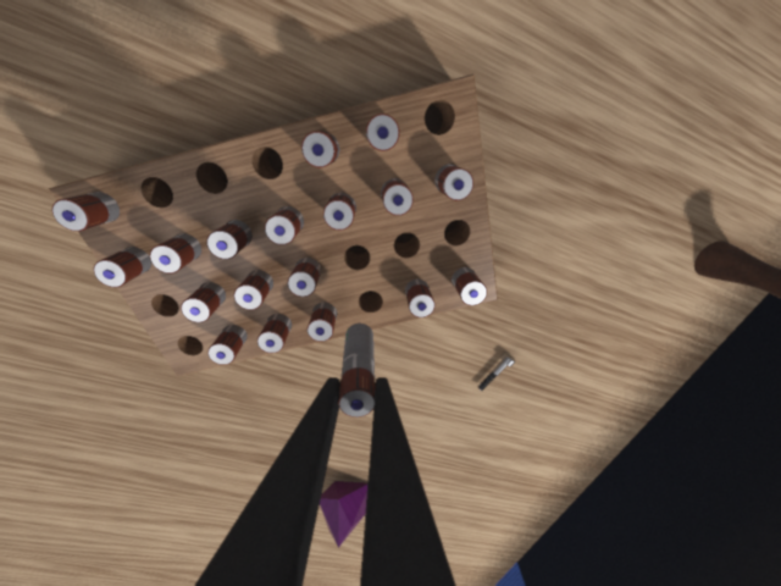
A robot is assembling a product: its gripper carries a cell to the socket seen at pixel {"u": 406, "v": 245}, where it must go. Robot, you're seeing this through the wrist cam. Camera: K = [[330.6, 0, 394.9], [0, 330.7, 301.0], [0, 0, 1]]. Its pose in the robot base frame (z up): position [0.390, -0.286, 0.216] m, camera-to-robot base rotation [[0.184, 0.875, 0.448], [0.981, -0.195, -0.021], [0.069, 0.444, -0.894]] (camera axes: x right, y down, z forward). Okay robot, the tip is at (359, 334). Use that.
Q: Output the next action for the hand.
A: Shift the cell 30 mm to the right and 35 mm nearer to the camera. Then slide it straight in.
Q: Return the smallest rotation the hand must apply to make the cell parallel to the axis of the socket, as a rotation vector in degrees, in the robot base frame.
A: [1, 0, 0]
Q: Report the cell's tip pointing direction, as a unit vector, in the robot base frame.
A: [0.01, -0.01, -1.00]
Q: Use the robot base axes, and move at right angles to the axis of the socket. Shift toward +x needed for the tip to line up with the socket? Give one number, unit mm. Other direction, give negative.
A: -32
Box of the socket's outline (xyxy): [393, 232, 420, 258]
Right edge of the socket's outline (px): (420, 244)
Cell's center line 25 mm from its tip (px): (358, 364)
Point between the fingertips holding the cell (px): (358, 388)
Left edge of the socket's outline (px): (393, 246)
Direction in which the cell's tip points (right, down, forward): [-0.08, -0.44, 0.90]
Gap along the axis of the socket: 31 mm
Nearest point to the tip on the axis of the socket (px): (413, 264)
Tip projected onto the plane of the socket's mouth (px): (361, 306)
